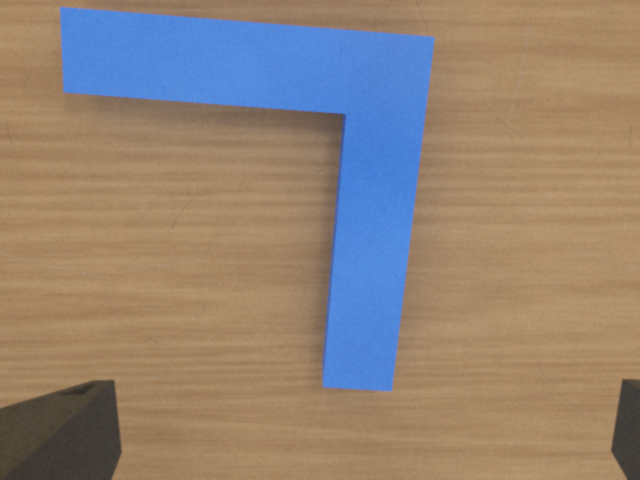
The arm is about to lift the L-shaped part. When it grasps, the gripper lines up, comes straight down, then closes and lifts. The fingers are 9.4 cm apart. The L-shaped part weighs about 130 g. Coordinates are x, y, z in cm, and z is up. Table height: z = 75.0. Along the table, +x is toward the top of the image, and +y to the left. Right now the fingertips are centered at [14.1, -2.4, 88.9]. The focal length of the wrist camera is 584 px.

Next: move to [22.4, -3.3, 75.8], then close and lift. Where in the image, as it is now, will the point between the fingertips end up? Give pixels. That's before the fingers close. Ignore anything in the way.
[367, 14]

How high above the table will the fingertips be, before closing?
0.8 cm

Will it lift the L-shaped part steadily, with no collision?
No.
